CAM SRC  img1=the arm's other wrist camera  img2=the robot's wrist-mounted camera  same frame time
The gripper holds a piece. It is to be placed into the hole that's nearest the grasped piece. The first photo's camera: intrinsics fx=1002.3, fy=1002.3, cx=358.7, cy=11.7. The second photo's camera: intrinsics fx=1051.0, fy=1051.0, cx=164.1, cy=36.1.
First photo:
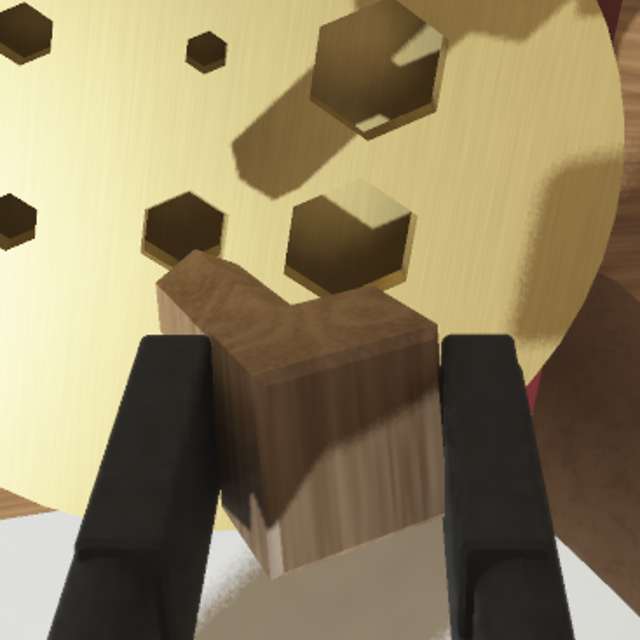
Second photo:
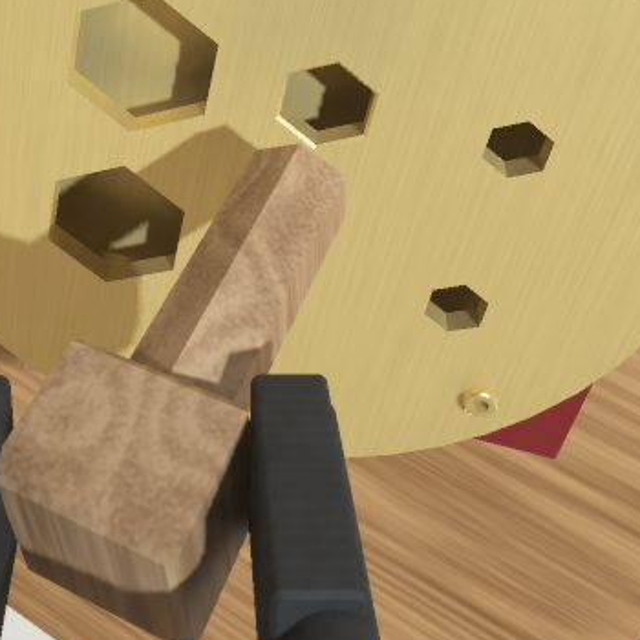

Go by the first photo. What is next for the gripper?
Tilt the piece's tail end 16 deg left and 13 deg away from the camera, pivoting on its leading end. Twist it 10 deg clockwise, as seen from its tail end. Move the piece 2 mm left. Then push it straight in.
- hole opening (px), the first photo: (184, 233)
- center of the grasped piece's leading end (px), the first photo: (199, 297)
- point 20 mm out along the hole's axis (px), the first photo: (183, 296)
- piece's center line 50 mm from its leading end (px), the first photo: (341, 432)
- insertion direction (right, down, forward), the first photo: [-0.16, -0.25, 0.96]
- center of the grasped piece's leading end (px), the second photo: (300, 182)
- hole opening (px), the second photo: (326, 106)
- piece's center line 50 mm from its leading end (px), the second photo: (113, 524)
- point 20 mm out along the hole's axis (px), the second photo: (318, 186)
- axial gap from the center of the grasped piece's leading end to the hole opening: 20 mm
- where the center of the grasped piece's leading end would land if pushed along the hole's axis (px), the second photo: (310, 103)
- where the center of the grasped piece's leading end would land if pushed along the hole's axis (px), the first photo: (199, 234)
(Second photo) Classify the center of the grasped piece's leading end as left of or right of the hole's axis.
left
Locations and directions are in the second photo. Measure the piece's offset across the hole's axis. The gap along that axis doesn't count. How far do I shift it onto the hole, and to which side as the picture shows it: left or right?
2 mm to the right
